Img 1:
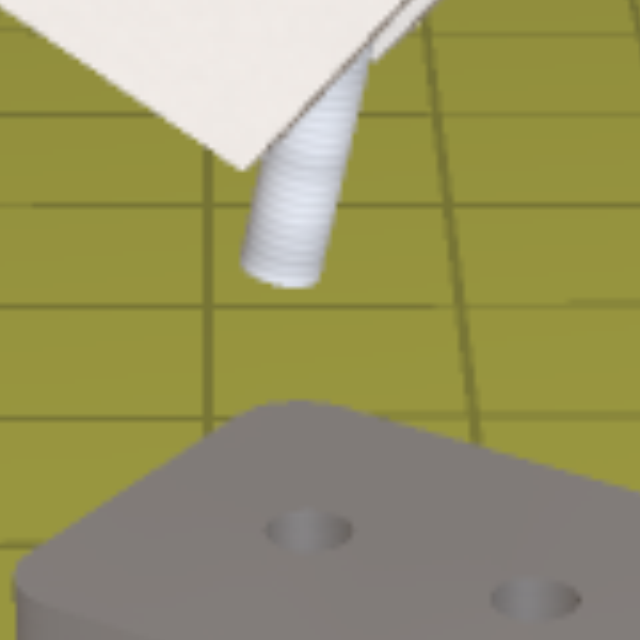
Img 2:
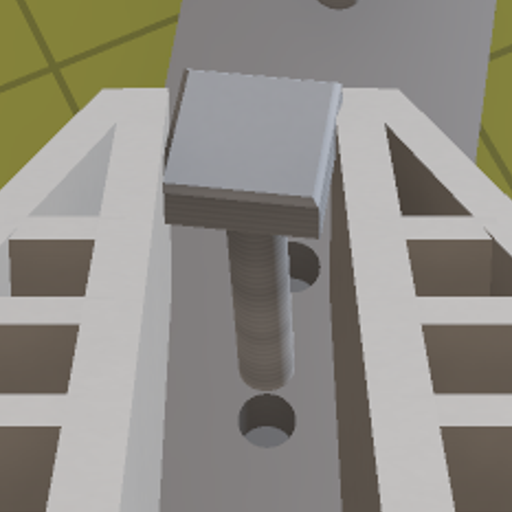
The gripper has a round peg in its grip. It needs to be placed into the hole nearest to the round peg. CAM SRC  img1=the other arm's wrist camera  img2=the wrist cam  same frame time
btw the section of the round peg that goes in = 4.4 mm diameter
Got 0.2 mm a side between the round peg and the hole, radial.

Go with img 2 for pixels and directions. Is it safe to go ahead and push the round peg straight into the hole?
No. Tilt the round peg's rear end 3° right and 12° closer to the camera, pivoting on its tip. Move the round peg 1.6 mm farther from the camera. Then push it straight in.
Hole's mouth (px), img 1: [309, 530]
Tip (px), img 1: [279, 267]
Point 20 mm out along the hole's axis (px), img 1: [305, 191]
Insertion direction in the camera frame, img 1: [-0.05, 0.85, 0.52]
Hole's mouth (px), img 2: [267, 420]
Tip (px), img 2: [266, 367]
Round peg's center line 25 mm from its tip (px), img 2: [251, 163]
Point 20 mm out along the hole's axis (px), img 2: [268, 325]
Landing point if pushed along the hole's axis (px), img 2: [265, 438]
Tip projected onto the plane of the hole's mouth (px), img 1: [283, 524]
